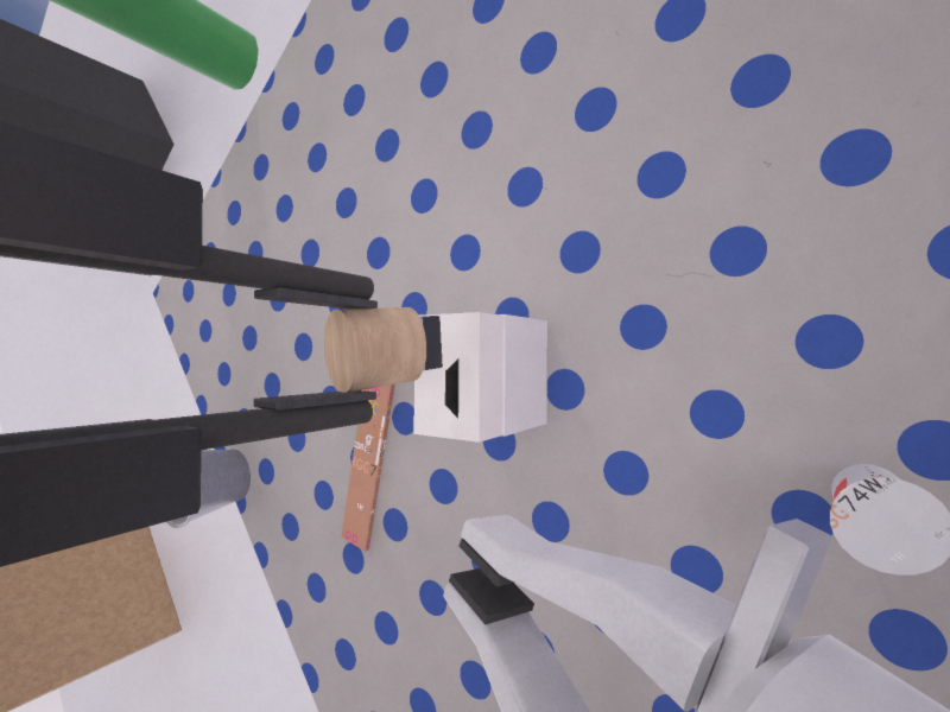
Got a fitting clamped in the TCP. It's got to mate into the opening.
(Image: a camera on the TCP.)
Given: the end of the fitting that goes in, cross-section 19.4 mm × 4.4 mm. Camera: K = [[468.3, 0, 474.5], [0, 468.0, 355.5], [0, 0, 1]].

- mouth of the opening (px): (451,388)
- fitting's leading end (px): (437,341)
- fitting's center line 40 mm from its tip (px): (342,351)
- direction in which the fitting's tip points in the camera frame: [0.68, -0.10, 0.73]
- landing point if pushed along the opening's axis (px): (451,342)
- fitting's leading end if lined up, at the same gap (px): (437,389)

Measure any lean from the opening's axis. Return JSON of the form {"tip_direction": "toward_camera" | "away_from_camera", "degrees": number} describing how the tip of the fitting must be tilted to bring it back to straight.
{"tip_direction": "away_from_camera", "degrees": 10}

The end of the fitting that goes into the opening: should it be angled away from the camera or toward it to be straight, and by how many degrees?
Away from the camera, 10°

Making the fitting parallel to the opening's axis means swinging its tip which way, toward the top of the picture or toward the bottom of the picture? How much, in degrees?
down, 5 degrees

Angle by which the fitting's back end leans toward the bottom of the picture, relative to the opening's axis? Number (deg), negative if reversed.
5

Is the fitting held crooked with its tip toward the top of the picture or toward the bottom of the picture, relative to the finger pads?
up

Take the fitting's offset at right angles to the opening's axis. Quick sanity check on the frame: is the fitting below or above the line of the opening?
Above

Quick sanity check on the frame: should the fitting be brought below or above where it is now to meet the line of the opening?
Below
